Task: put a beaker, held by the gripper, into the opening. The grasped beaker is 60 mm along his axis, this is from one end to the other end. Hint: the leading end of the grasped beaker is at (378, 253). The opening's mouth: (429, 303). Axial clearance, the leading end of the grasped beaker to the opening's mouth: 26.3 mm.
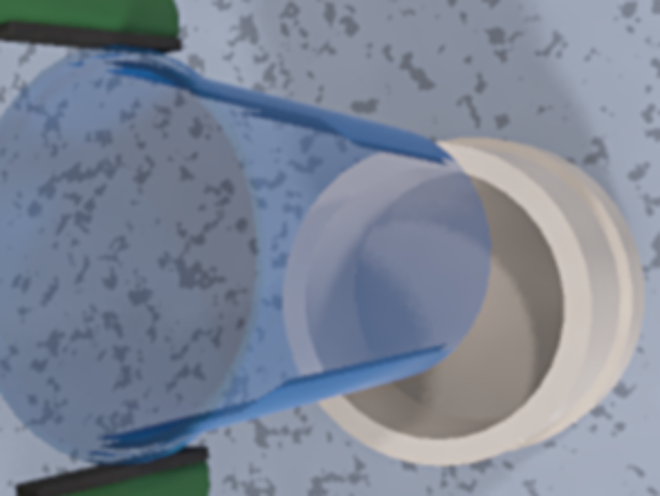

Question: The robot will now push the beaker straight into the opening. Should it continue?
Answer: No. Tilt the beaker's tail end 3° down in the image and 12° towards the camera, pivoting on its tip. Shift the beaker 9.2 mm down in the image. Then guide it straight in.
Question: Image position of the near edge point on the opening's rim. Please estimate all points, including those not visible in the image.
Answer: (562, 285)
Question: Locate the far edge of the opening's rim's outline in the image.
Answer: (306, 320)
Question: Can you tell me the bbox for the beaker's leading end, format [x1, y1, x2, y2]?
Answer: [279, 127, 490, 379]
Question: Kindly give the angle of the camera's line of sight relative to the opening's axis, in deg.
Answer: 19°
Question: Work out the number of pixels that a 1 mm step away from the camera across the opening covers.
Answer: 5.6
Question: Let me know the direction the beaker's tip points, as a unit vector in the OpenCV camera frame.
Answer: [0.61, 0.03, 0.80]
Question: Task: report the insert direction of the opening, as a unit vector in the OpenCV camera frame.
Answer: [0.42, 0.00, 0.91]
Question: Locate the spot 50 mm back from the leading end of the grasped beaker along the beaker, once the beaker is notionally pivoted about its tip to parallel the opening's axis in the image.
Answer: (228, 266)
